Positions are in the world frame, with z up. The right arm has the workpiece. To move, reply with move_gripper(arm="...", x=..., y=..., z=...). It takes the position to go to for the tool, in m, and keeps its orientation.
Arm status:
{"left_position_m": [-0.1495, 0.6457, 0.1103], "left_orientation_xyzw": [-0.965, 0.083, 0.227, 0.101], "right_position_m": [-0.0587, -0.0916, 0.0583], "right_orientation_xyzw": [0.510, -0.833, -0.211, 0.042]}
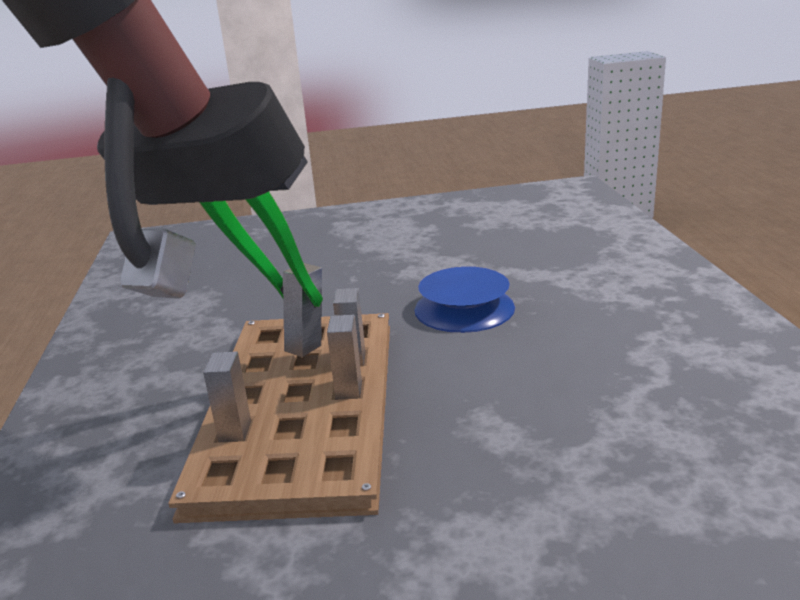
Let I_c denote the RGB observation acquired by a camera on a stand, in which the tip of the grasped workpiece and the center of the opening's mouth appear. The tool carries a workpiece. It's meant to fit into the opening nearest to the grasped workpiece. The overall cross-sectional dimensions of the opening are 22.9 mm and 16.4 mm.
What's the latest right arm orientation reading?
[0.510, -0.833, -0.211, 0.042]
